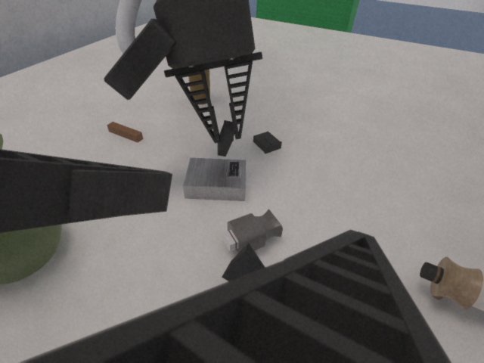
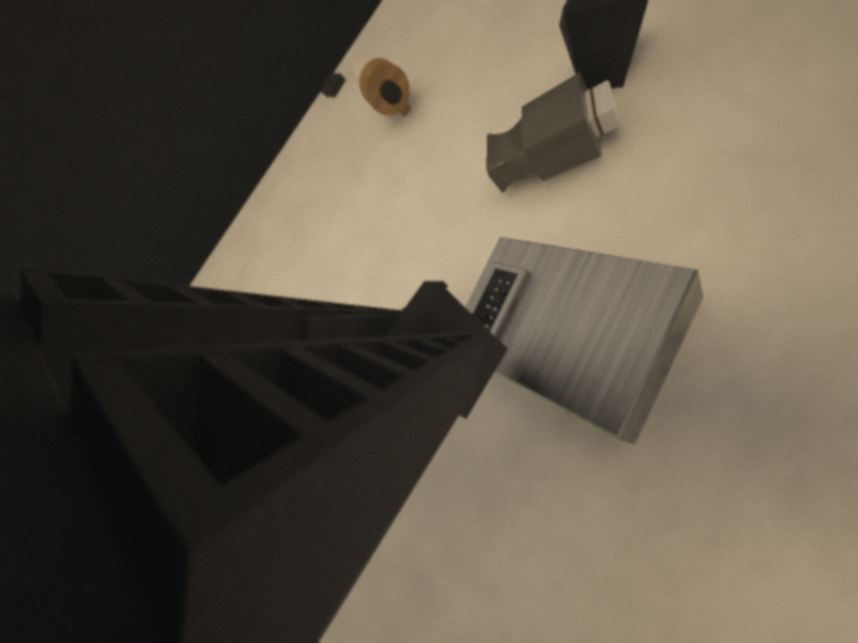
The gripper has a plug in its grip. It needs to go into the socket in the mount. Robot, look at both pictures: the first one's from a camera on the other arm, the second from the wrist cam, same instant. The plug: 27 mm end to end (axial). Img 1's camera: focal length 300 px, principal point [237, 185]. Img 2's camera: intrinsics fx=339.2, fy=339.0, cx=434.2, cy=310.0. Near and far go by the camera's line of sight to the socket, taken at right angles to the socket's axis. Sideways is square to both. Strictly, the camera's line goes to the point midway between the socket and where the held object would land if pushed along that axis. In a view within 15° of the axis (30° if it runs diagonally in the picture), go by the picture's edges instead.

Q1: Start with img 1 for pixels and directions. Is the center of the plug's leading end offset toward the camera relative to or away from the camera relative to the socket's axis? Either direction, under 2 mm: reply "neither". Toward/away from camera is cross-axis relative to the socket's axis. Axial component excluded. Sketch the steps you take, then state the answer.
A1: Img 1: leading end at [221, 147], socket at [234, 168]
Img 2: leading end at [478, 379], socket at [491, 301]
Let g be the gap along the axis, d the offset away from img 1's camera, and s the offset to the right in img 1
s ≈ -12.2 mm
In img 1 it looks 20.6 mm out along the axis: 0.77 g + 0.64 d + 0.02 s = 20.6
In img 2 it looks 18.7 mm across the axis (down is positive): 0.96 d + 0.28 s = 18.7
Solving: g = 7.9 mm, d = 23.0 mm
Answer: away
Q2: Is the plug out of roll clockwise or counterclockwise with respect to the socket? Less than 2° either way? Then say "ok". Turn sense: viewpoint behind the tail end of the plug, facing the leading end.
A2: counterclockwise
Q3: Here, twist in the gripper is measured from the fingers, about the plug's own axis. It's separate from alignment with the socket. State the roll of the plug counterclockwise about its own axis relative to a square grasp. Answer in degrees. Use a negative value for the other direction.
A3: -6
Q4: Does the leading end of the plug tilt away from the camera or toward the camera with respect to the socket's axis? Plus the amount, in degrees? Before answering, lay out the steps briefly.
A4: Leading end at [221, 147]
20 mm back along its center line: [226, 134]
If it were straight, that would be at [221, 130]
The difference has a component of 2.9 px toward the camera
At about 0.58 px/mm, that's 2.9 / 0.58 = 5.0 mm
Its tail end leans asin(5.0 / 20) = 14° that way, so its leading end points away from the camera
Answer: away, 14°
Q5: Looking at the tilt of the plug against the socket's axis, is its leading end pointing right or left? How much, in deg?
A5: left, 16°
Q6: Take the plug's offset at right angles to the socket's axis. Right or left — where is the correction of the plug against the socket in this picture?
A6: Right
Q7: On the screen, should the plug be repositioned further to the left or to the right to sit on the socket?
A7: It should be repositioned further to the right.
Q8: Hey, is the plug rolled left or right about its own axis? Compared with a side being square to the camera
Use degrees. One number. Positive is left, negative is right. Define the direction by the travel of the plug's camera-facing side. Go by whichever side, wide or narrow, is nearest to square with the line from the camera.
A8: -17
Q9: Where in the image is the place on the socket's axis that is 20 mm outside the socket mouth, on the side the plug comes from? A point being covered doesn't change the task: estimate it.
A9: [234, 152]
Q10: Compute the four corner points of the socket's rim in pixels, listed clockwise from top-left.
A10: [229, 161], [239, 162], [238, 176], [228, 176]
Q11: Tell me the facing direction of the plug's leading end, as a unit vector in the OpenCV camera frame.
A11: [-0.30, 0.52, 0.80]
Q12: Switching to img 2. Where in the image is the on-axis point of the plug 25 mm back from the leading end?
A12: [412, 323]
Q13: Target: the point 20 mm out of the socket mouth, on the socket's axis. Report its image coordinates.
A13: [453, 274]
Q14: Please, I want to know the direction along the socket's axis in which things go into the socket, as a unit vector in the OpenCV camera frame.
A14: [0.63, 0.35, 0.70]
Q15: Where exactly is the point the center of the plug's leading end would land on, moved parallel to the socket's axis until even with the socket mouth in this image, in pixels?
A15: [493, 385]
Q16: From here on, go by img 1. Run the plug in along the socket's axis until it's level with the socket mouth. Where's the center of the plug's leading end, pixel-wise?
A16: [221, 154]
